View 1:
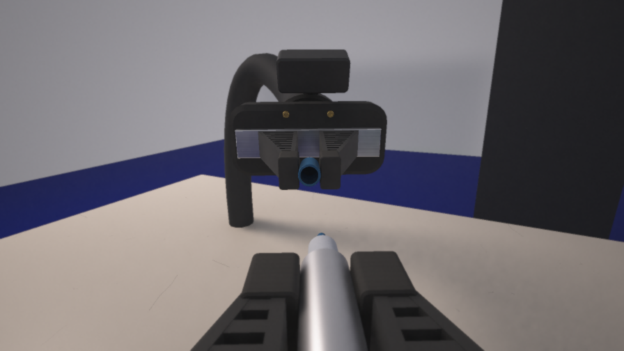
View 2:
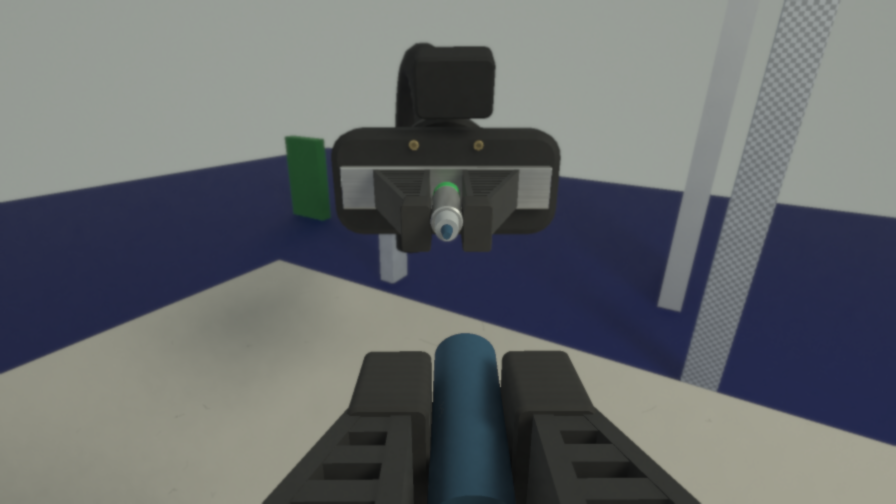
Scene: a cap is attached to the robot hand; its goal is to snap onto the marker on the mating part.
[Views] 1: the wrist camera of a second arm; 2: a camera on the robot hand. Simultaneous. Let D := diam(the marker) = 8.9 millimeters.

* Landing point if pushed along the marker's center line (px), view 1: (310, 241)
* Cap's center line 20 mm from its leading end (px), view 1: (309, 169)

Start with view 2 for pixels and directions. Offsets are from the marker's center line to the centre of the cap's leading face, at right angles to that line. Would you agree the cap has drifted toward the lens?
No

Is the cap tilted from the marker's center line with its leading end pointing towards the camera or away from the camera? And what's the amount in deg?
Towards, 7 degrees

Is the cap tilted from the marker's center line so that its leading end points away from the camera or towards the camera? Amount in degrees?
Towards, 7 degrees
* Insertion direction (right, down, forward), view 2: [-0.01, -0.36, 0.93]

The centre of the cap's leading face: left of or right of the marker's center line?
Right
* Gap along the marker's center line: 67 mm
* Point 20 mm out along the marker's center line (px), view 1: (319, 209)
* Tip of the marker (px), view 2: (446, 236)
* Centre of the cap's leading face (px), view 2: (465, 356)

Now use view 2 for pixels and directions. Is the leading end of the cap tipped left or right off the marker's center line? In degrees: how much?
Right, 1 degree
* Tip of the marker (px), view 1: (321, 236)
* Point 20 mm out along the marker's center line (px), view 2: (447, 258)
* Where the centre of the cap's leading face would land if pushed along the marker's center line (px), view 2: (456, 240)
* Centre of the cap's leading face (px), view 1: (309, 175)
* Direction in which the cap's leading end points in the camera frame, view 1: [0.00, 0.18, -0.98]
